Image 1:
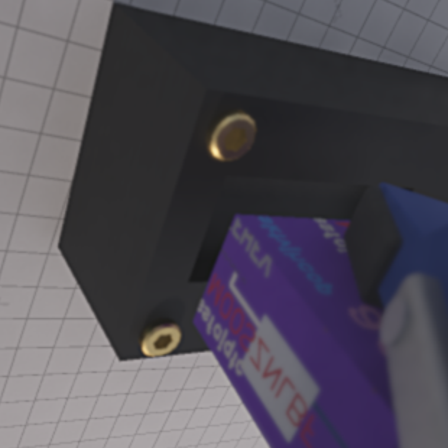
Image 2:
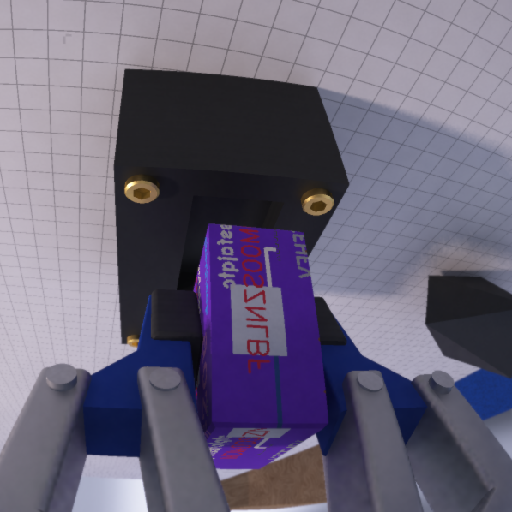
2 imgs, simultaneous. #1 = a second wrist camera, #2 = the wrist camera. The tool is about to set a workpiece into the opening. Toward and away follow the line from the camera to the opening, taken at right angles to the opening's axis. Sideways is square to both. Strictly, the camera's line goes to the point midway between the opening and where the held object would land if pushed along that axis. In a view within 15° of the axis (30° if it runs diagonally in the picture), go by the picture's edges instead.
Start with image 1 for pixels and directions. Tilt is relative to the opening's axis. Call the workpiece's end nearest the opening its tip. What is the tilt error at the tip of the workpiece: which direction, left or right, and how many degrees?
Right, 2°
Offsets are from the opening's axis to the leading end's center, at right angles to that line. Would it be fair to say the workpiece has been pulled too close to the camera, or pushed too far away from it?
pulled
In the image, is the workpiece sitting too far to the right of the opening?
No
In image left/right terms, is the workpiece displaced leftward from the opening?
Yes
